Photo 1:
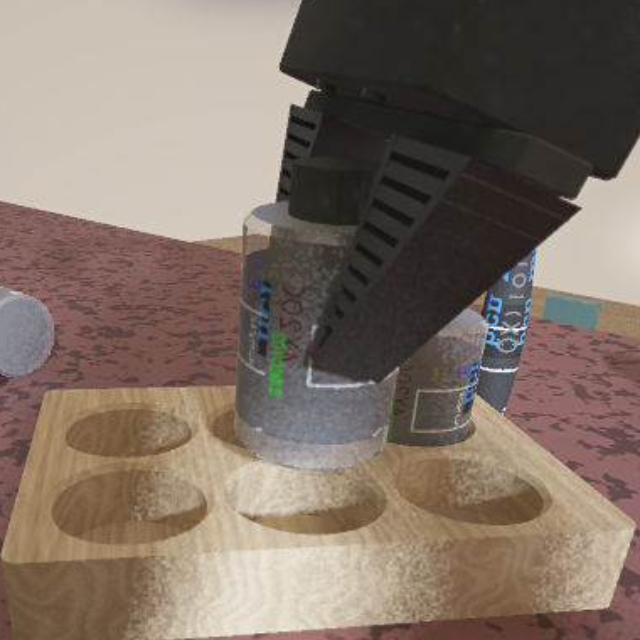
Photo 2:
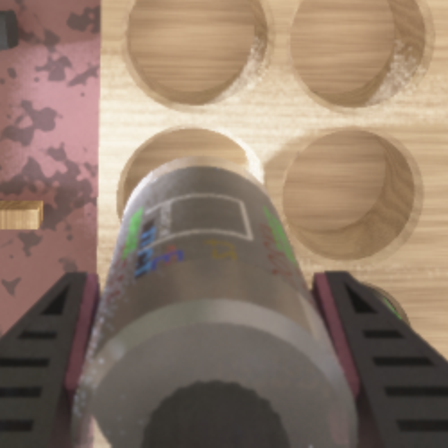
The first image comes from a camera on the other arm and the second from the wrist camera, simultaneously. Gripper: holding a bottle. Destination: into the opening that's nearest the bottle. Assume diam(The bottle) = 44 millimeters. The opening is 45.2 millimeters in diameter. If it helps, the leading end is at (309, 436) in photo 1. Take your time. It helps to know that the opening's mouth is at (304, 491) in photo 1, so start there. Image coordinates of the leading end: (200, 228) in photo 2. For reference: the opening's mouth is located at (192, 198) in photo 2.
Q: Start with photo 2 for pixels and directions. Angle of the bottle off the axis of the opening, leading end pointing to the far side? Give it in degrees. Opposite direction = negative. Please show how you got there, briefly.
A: If it were straight, the bottle would be seen about 30° from end-on
It's seen about 29° from end-on
Its tail end leans 30 - 29 = 1° to the near side, so its leading end points to the far side
So: 1
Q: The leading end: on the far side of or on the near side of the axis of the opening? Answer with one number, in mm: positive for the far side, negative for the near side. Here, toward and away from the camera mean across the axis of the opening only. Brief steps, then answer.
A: Photo 2: leading end at (200, 228), opening at (192, 198)
Photo 1: leading end at (309, 436), opening at (304, 491)
Let g be the gap along the axis, d the offset away from photo 2's camera, and s the offset to the right in photo 2
s ≈ 0.4 mm
In photo 2 it looks 8.1 mm out along the axis: 0.44 g + 0.9 d = 8.1
In photo 1 it looks 16.1 mm out along the axis: 0.88 g + 0.22 d + 0.42 s = 16.1
Solving: g = 18.1 mm, d = 0.2 mm
So: 0.2
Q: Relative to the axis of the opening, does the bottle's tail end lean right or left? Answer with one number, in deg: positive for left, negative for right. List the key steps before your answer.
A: Leading end at (200, 228)
50 mm back along its center line: (210, 381)
If it were straight, that would be at (230, 381)
The difference has a component of 20.0 px left
At about 5.77 px/mm, that's 20.0 / 5.77 = 3.5 mm
Its tail end leans asin(3.5 / 50) = 4° that way, so its leading end points right
So: 4
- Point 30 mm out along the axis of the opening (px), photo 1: (312, 398)
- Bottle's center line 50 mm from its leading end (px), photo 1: (327, 263)
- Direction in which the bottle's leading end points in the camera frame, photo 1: [-0.04, 0.86, 0.52]
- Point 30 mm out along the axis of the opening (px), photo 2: (203, 253)
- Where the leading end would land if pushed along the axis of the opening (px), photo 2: (194, 198)
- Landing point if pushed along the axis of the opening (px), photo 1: (304, 490)
